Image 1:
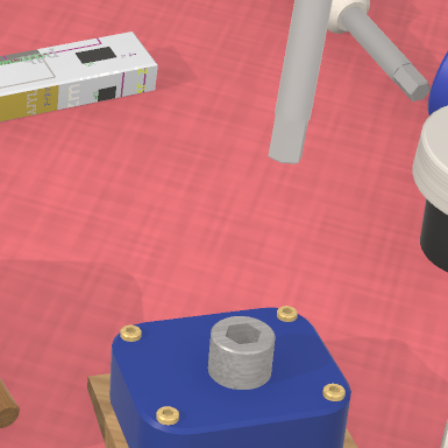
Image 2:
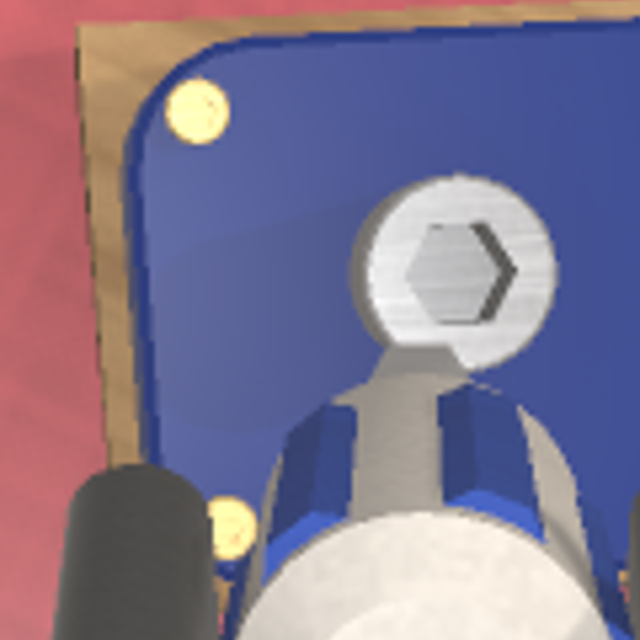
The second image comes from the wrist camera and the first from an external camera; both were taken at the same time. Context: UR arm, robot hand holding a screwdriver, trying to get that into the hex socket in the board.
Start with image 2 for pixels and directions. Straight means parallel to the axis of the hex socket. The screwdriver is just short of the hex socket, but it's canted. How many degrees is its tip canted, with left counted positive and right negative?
-7°
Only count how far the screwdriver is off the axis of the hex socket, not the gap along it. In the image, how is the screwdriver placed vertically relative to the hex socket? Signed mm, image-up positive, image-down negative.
-7.8 mm
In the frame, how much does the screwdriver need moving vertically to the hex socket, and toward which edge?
7.8 mm, toward the top edge
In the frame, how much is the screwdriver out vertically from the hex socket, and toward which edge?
7.8 mm, toward the bottom edge
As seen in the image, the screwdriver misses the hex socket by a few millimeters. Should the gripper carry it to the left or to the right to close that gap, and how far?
To the right, 8.2 mm
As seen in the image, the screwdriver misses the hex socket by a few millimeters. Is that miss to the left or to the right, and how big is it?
To the left, 8.2 mm
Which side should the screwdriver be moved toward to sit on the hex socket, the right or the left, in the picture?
right
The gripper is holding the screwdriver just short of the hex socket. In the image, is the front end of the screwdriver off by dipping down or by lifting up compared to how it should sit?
up
